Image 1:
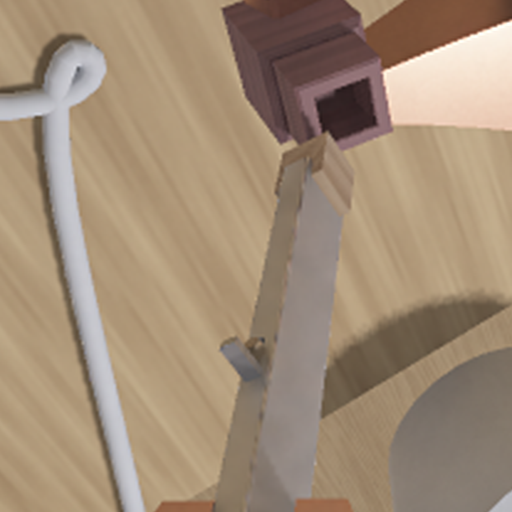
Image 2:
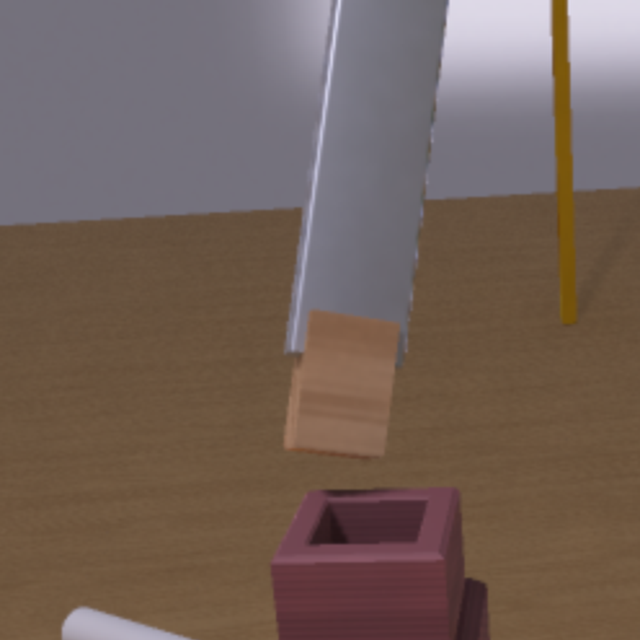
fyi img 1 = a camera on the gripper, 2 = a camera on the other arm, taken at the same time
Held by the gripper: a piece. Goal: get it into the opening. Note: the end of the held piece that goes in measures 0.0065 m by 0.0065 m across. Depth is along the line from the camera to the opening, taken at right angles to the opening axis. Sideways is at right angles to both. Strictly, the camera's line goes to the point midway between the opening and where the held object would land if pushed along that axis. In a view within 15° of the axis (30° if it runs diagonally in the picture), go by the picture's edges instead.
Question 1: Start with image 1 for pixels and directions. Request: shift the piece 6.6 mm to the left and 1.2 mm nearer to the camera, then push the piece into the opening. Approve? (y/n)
No. That move goes the wrong way. Tilt the piece's rear end 20 degrees to the right and 17 degrees further from the camera, pivoting on its leading end. Roll it 19 degrees clockwise, as seen from its rear end. Shift the piece 6.6 mm to the right and 1.2 mm nearer to the camera. Then push it straight in.
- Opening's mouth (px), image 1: [346, 112]
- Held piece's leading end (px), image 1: [319, 161]
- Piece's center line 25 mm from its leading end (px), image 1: [300, 275]
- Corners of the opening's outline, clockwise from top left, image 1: [314, 97], [368, 77], [377, 125], [325, 145]
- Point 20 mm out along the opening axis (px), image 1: [415, 192]
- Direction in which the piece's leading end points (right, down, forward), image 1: [0.01, -0.52, 0.85]
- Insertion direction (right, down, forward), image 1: [-0.44, -0.52, 0.74]
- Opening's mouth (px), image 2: [370, 519]
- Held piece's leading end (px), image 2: [331, 454]
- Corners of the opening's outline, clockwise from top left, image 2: [328, 499], [428, 496], [416, 541], [307, 543]
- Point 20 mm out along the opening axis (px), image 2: [346, 238]
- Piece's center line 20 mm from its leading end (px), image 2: [365, 191]
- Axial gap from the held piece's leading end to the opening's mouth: 2.8 mm
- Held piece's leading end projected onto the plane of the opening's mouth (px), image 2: [335, 488]
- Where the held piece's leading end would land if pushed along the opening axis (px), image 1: [310, 150]
